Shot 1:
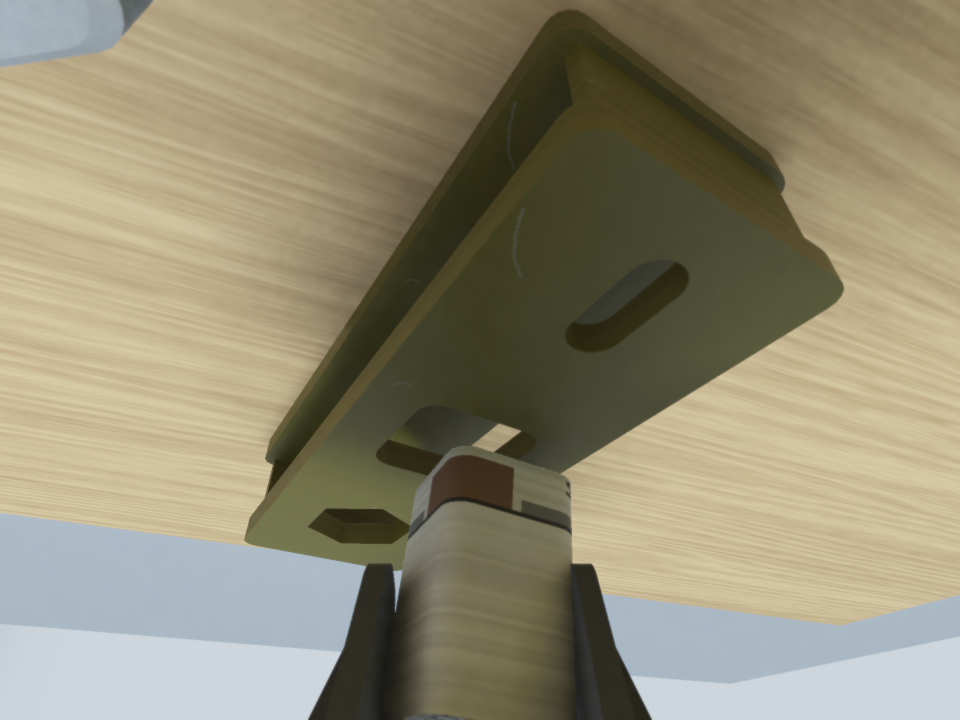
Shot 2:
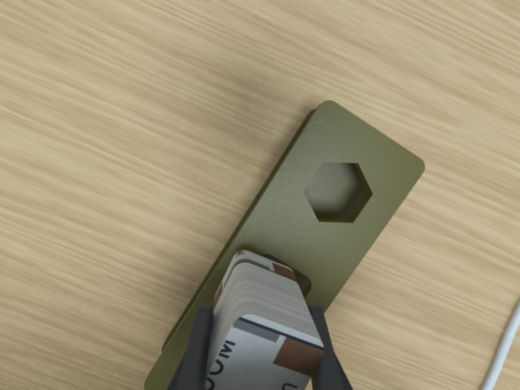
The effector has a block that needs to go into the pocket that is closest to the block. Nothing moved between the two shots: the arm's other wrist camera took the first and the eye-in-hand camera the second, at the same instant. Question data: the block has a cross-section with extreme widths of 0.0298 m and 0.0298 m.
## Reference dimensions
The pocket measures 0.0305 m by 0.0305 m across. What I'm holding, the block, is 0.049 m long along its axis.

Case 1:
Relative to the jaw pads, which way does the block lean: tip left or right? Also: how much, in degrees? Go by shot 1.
Right, 4.6°
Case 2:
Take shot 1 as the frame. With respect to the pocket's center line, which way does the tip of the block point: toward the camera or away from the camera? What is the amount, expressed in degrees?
Away, 3.2°
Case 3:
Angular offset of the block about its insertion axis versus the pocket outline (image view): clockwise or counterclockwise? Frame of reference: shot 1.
counterclockwise
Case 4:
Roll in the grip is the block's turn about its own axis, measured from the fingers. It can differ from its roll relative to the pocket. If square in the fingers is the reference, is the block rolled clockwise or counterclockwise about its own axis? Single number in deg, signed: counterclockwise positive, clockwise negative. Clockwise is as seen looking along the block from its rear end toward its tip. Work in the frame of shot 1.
-25.0
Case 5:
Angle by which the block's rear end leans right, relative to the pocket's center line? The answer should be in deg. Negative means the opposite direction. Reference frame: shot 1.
-4.6
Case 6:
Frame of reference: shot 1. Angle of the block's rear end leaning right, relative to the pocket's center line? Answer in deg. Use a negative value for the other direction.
-4.6
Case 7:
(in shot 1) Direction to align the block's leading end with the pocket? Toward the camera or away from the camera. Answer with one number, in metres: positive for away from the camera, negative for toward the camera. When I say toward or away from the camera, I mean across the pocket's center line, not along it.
-0.0055
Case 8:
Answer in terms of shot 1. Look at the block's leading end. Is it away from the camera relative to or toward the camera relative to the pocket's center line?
Away
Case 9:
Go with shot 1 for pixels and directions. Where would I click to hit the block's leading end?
(490, 488)
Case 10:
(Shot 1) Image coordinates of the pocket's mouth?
(454, 449)
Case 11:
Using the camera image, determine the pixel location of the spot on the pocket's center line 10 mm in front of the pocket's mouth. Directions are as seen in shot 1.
(453, 489)
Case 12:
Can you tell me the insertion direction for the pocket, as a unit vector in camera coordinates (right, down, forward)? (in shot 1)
[0.00, -0.79, 0.61]
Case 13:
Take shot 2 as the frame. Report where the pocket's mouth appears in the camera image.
(272, 291)
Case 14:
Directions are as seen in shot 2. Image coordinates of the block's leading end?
(254, 287)
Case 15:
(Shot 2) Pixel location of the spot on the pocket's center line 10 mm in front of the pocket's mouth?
(273, 301)
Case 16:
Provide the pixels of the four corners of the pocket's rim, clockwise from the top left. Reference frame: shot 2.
(262, 249), (316, 281), (281, 331), (228, 301)
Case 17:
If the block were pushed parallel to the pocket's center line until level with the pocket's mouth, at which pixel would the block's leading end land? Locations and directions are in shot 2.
(254, 280)
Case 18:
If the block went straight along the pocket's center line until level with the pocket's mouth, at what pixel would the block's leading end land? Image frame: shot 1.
(490, 461)
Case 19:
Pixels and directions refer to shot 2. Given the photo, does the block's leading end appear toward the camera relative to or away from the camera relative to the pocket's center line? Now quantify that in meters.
Toward, 0.0059 m
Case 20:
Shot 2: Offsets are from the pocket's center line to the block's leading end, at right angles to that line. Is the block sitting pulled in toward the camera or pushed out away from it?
Pulled in toward the camera, 5.9 mm.
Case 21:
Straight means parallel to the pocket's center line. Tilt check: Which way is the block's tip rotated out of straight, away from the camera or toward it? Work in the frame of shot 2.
The tip is rotated 3.3° toward the camera.
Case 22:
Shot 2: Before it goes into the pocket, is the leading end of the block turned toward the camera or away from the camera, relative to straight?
toward
